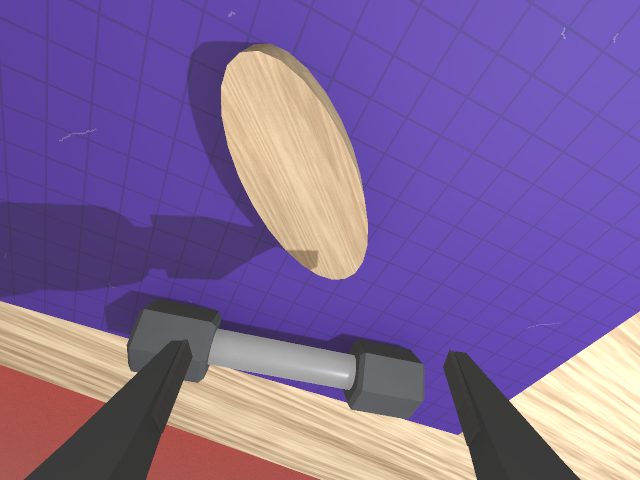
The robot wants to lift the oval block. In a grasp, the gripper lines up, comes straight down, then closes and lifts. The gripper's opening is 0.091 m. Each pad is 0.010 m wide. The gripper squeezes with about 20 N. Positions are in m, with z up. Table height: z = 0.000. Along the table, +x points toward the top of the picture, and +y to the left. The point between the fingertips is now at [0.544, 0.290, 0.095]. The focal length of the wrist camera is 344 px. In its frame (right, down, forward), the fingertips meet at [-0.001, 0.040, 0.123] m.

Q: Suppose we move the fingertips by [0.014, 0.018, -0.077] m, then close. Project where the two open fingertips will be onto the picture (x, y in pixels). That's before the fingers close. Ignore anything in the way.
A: [199, 207] and [374, 214]

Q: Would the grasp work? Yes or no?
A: Yes

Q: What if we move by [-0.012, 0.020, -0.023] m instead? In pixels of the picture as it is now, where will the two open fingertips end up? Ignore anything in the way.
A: [169, 319] and [378, 328]

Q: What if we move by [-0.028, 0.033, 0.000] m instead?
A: [126, 390] and [349, 400]

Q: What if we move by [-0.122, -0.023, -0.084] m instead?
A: [291, 360] and [412, 364]

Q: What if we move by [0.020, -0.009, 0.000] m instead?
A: [204, 307] and [487, 319]

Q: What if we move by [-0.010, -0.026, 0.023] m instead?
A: [254, 428] and [541, 440]

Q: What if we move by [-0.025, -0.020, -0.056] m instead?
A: [273, 290] and [444, 297]

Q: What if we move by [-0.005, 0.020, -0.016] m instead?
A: [158, 320] and [382, 329]

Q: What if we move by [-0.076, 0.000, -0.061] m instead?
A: [249, 343] and [393, 349]
